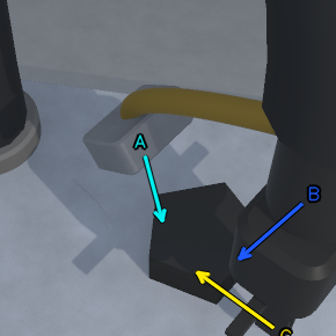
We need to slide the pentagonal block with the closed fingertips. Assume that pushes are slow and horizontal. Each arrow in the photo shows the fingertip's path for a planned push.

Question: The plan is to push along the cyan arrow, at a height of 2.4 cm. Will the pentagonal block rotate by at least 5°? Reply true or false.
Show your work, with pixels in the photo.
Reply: The push goes from (145, 157) to (162, 220).
In the photo, it goes mostly down.
The center of mass is at (201, 240). Projected to the push's height, it's at (202, 234).
The push's line passes left of the center of mass.
Pushing down, left of the center of mass, turns it counterclockwise.
Answer: true
